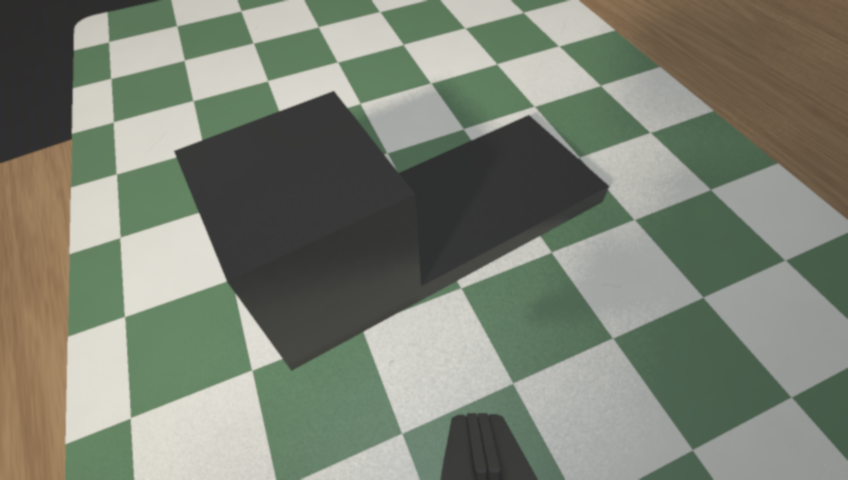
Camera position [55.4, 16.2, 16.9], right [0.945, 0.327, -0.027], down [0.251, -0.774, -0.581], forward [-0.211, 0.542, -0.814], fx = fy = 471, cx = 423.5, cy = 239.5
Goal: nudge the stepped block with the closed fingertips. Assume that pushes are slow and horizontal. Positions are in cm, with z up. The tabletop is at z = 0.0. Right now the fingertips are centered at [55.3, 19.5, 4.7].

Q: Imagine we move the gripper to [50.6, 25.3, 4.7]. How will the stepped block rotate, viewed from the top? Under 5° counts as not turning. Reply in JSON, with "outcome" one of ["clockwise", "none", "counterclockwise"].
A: {"outcome": "counterclockwise"}

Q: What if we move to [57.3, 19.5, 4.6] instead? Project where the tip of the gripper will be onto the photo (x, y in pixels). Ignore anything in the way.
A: [560, 449]

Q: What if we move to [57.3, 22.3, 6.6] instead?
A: [596, 312]

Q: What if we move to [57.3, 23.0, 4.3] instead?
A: [577, 328]

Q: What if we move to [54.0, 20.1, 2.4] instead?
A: [436, 408]
